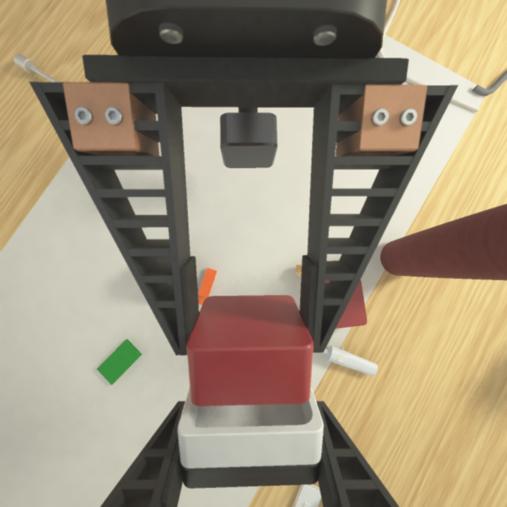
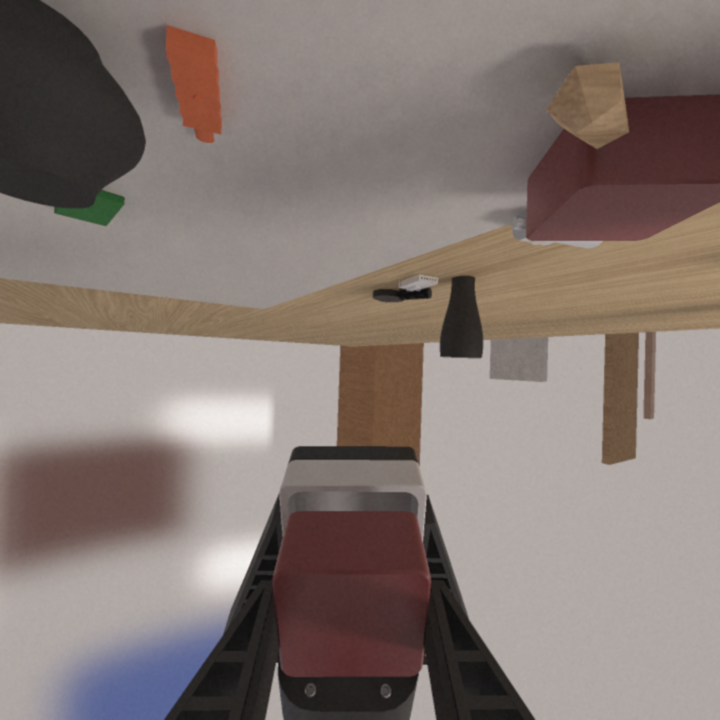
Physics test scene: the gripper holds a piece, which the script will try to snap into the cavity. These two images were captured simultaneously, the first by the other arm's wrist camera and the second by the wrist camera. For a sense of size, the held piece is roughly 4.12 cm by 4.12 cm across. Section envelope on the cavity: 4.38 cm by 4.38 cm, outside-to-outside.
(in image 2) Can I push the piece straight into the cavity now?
Yes. It's lined up and straight, so slide it straight in.
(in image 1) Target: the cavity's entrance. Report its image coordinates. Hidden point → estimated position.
(250, 378)
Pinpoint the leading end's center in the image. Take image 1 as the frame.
(250, 364)
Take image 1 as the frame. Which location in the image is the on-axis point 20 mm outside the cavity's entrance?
(249, 335)
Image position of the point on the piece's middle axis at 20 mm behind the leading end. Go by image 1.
(249, 320)
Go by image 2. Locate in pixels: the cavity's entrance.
(353, 543)
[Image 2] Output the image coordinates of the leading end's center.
(352, 559)
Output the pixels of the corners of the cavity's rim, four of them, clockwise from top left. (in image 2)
(286, 491), (419, 491), (412, 589), (293, 589)
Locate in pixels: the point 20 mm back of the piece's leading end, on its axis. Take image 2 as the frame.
(351, 621)
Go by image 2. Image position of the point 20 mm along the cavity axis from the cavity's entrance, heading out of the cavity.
(352, 598)
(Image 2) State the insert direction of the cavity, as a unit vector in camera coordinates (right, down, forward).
[-0.01, -0.32, 0.95]
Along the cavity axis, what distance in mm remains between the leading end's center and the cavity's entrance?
7 mm
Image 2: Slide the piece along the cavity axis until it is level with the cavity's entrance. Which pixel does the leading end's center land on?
(353, 543)
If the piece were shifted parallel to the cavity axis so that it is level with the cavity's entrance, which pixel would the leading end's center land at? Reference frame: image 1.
(250, 378)
